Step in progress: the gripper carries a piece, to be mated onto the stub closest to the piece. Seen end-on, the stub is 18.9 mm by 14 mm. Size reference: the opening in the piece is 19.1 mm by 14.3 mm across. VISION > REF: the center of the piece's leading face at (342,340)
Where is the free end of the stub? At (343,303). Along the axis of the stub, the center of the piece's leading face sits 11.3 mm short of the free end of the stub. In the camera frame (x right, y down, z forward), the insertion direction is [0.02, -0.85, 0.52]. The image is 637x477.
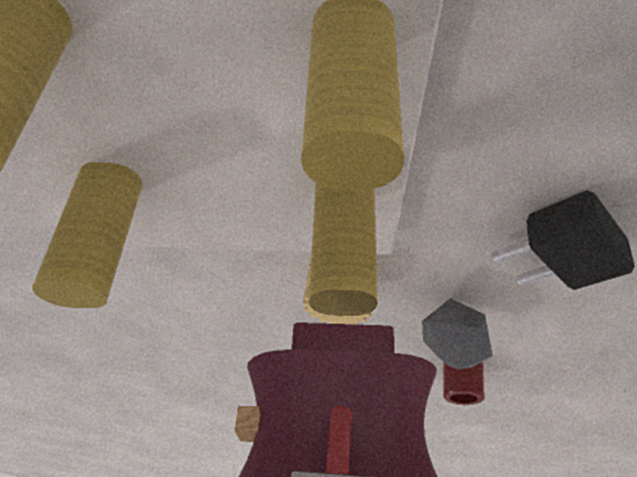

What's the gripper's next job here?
It's lined up and straight, so push it straight on.

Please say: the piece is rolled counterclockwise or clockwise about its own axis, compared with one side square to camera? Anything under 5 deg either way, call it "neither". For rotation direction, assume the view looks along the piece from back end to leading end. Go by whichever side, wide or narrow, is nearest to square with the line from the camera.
neither

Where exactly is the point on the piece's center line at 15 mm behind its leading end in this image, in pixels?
(341,396)

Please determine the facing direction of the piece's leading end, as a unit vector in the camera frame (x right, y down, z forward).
[0.02, -0.85, 0.52]

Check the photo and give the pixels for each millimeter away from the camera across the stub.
1.8

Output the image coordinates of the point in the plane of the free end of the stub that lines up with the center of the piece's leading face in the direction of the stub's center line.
(343,303)
